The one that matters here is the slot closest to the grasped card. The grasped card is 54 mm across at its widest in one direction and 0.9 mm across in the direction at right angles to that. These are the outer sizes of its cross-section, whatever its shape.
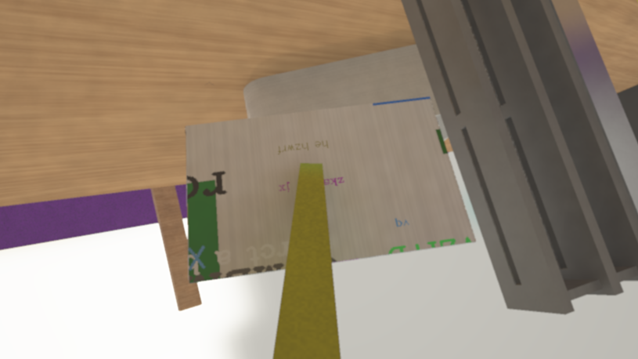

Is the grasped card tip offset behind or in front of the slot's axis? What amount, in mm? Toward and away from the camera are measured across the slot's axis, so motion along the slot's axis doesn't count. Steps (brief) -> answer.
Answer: Tip at (451, 163), slot at (489, 204)
Gap along the axis ≈ 12.3 mm
Pushed straight in, it lands at (482, 155)
Its miss has a component of 6.7 px toward the viewer
Scale that way ≈ 1.92 px/mm
Offset = 6.7 / 1.92 = 3.5 mm
=> in front, 3.5 mm

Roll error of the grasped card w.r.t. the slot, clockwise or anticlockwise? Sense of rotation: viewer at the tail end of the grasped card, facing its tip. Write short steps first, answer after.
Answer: Across its tip, its midline runs from (430, 100) to (474, 237)
Matched to the slot, that would run from (436, 90) to (466, 241)
So it's rolled about 14° anticlockwise
=> anticlockwise

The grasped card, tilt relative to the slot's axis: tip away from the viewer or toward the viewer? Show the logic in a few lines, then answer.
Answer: If it were straight, the grasped card would be seen about 57° from end-on
It's seen about 67° from end-on
Its tail end leans 67 - 57 = 10° away from the viewer, so its tip points toward the viewer
=> toward

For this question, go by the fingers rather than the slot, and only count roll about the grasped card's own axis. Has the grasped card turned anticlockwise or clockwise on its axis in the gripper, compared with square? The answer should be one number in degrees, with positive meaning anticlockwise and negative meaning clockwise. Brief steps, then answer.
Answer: Across its tip, its midline runs from (430, 100) to (474, 237)
Square in the fingers, that would run from (425, 119) to (485, 221)
So it's rolled about 22° clockwise
=> -22

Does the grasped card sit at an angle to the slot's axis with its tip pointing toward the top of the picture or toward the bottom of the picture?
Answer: down

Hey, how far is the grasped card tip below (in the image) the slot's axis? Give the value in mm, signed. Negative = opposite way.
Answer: -16.3

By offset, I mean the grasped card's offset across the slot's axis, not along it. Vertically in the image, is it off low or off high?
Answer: High

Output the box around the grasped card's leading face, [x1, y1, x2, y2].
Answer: [430, 99, 475, 238]

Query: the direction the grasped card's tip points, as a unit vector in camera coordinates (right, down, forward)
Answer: [0.99, -0.13, 0.06]

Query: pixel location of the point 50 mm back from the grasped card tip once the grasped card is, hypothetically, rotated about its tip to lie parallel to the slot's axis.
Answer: (306, 199)

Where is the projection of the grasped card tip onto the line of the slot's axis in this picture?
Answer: (459, 212)

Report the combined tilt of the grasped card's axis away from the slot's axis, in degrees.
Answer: 12 degrees
